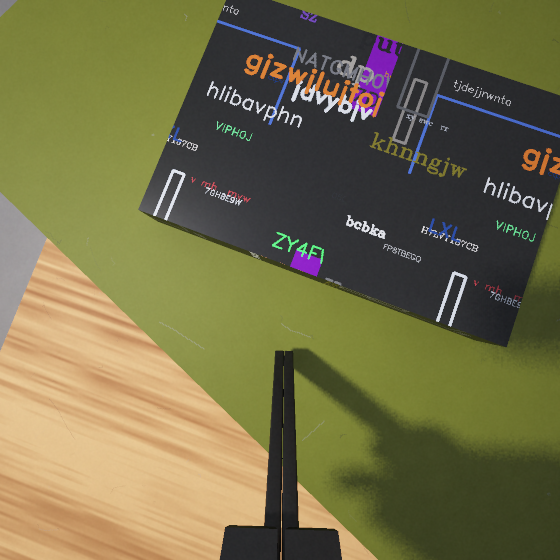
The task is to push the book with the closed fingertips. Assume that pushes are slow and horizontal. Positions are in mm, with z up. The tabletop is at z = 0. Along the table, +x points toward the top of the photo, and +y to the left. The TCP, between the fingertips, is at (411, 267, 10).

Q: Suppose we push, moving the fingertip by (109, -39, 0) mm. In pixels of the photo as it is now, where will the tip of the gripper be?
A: (347, 179)

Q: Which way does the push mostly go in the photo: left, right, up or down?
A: up

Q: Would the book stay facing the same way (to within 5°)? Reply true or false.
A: true

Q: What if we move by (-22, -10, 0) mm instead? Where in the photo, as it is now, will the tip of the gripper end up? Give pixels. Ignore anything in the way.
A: (301, 395)
